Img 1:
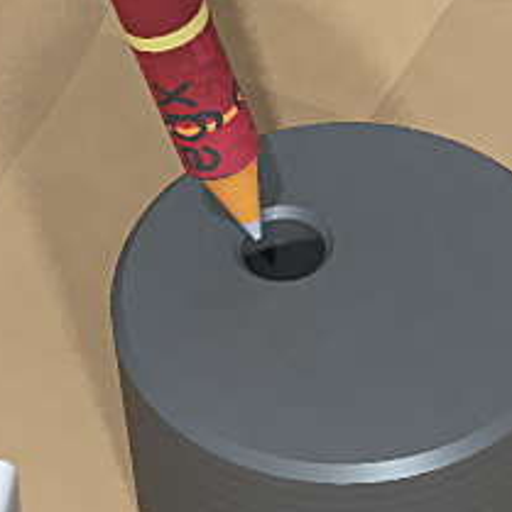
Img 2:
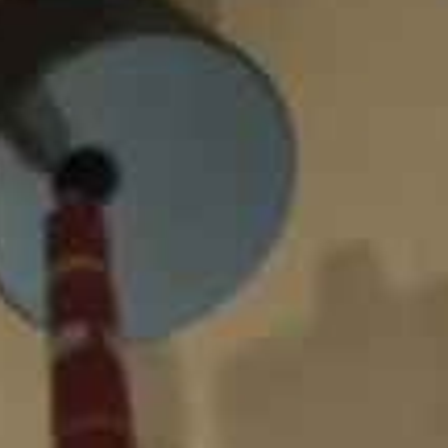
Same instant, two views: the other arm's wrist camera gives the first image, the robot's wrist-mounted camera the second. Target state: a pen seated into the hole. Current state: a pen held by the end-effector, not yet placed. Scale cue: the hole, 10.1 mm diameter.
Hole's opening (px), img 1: (283, 243)
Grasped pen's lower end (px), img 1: (257, 236)
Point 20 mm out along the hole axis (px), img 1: (276, 126)
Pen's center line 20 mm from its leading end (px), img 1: (206, 116)
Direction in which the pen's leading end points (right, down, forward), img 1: [0.26, 0.72, 0.65]
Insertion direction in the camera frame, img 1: [0.02, 0.70, 0.72]
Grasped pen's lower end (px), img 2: (71, 191)
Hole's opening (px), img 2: (86, 179)
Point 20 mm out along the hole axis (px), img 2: (126, 229)
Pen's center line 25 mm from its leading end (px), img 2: (77, 260)
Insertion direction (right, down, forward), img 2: [-0.22, -0.42, 0.88]
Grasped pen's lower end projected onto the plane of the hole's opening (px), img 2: (68, 187)
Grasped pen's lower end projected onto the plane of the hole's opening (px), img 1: (257, 245)

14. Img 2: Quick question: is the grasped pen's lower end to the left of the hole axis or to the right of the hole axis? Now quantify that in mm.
2.8 mm left

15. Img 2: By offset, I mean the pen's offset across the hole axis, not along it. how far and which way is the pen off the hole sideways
2.8 mm left

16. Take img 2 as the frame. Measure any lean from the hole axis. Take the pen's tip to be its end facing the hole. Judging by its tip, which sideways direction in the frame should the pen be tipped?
Left

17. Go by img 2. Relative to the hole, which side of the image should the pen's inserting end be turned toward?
Left

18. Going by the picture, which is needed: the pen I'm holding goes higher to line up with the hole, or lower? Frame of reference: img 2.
higher

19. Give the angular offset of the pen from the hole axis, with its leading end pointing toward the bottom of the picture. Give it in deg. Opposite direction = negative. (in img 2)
-1
